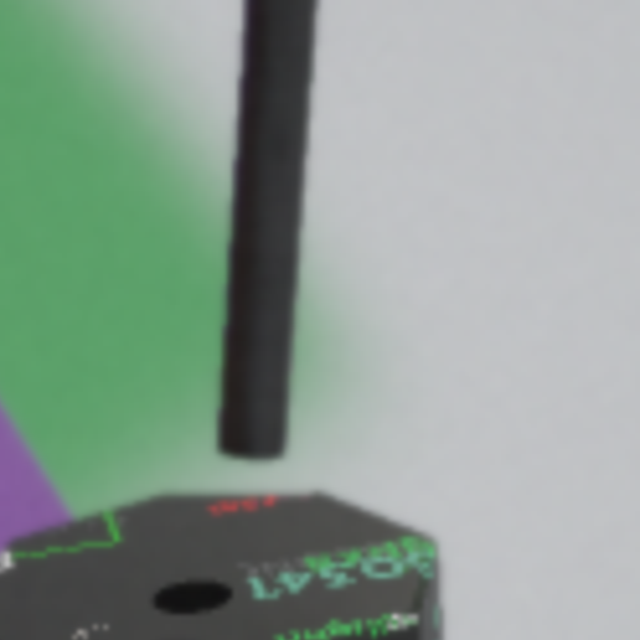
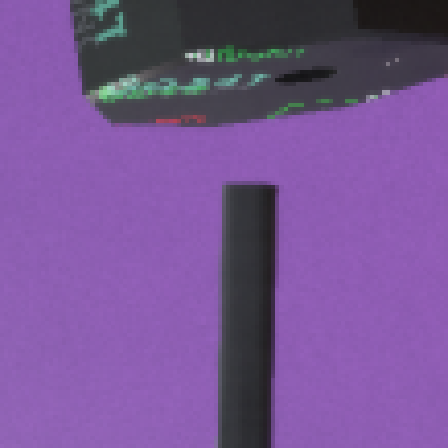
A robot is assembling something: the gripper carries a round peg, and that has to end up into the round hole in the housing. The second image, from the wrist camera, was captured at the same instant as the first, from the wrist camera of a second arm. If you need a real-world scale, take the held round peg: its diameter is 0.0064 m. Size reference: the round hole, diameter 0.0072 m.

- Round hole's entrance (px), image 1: [192, 597]
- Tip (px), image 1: [251, 452]
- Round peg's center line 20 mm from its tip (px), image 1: [266, 227]
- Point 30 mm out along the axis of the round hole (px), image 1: [157, 263]
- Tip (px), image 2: [250, 186]
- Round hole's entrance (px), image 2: [306, 75]
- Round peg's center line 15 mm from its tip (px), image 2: [247, 318]
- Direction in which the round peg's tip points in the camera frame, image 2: [0.02, -1.00, -0.02]
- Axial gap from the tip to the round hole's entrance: 11.1 mm
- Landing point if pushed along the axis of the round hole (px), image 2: [235, 88]
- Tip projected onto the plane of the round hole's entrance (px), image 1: [261, 568]
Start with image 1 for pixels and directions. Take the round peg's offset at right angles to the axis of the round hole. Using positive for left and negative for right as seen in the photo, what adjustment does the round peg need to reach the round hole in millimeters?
+6.4 mm
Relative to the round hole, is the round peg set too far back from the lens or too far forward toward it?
Too far back from the lens, 5.0 mm.
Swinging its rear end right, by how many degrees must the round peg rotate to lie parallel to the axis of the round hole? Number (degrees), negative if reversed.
-8.8
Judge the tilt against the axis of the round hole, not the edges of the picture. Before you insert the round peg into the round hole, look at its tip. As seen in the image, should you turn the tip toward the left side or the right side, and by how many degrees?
The right side, 8.8 degrees
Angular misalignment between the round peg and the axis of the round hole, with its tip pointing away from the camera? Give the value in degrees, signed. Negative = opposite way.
-4.3
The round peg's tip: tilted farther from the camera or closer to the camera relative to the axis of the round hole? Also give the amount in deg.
4.3° closer
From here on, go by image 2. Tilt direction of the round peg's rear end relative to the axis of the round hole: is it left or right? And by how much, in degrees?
9.7° left
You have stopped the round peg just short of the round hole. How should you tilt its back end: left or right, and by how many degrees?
Right, 9.7°
